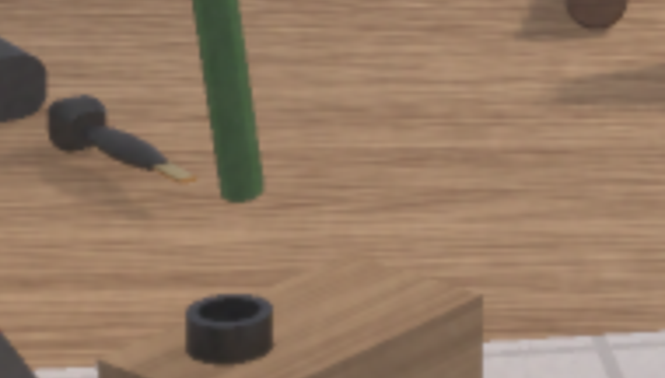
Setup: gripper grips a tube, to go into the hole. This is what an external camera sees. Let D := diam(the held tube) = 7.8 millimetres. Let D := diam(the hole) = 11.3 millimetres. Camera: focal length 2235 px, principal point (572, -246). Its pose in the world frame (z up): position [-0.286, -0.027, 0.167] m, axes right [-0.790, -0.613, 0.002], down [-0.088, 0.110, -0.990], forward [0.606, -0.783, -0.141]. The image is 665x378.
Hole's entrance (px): (229, 309)
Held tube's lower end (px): (242, 190)
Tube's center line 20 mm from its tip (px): (228, 91)
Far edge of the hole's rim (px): (229, 297)
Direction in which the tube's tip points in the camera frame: [0.07, 0.93, 0.37]
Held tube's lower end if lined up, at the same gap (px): (226, 189)
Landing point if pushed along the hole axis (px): (245, 311)
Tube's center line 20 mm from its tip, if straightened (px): (240, 80)
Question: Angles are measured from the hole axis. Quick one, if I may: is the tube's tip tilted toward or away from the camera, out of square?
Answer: Away
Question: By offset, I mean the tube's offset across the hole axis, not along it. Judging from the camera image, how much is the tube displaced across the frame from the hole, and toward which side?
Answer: 3 mm toward the right
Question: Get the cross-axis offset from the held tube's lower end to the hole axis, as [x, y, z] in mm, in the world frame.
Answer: [2.7, 1.2, 0.0]
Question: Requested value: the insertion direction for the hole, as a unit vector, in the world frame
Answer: [0.00, 0.00, -1.00]
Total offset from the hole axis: 3 mm
